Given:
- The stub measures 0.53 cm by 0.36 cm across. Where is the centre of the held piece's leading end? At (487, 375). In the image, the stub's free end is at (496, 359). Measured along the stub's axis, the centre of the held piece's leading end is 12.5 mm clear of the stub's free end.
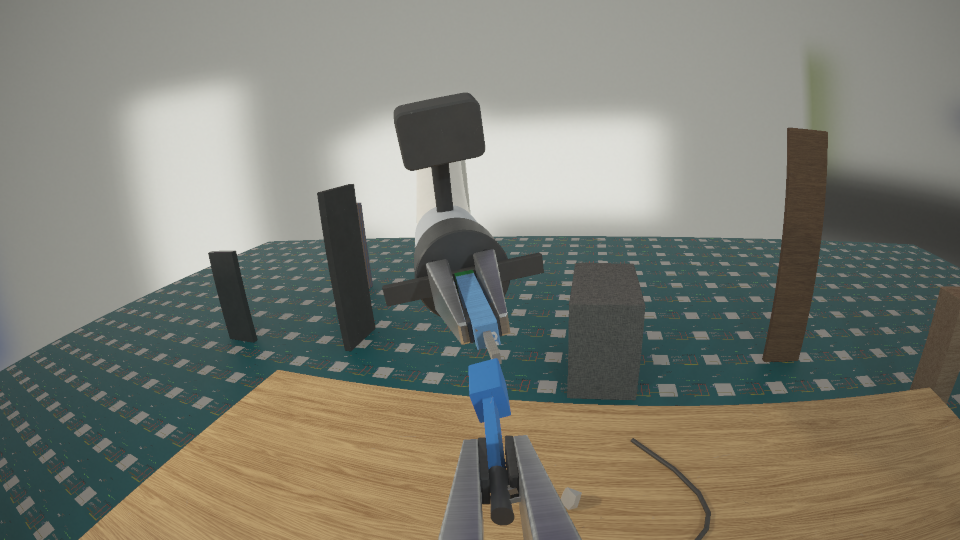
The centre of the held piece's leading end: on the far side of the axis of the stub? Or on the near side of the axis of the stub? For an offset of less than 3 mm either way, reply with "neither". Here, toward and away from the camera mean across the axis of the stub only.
neither

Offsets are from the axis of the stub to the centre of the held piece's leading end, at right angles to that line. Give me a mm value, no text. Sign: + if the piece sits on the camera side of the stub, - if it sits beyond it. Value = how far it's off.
2.3

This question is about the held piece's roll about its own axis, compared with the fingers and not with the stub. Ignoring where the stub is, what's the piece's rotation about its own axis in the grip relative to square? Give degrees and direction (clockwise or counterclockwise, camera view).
13° counterclockwise

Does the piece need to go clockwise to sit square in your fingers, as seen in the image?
Yes

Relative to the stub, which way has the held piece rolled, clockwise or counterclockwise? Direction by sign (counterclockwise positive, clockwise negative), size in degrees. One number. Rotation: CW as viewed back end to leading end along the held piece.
7

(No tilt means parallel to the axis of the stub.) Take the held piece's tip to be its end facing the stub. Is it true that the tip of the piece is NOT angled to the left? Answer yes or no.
yes

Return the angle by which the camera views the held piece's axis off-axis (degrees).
33

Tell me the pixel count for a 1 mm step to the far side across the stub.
2.0

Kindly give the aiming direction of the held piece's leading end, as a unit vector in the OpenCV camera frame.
[-0.04, -0.32, 0.95]

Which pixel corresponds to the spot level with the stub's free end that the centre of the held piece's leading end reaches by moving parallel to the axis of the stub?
(482, 359)

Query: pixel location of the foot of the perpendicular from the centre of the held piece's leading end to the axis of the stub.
(503, 374)

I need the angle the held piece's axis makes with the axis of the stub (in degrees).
7
